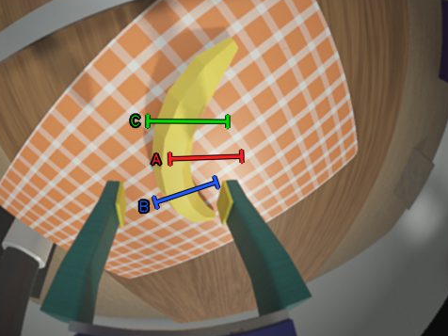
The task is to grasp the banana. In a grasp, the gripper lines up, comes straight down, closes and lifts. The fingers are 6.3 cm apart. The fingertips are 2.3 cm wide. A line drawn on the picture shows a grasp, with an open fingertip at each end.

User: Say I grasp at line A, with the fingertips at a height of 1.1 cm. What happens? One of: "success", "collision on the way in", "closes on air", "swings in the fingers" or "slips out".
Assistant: collision on the way in
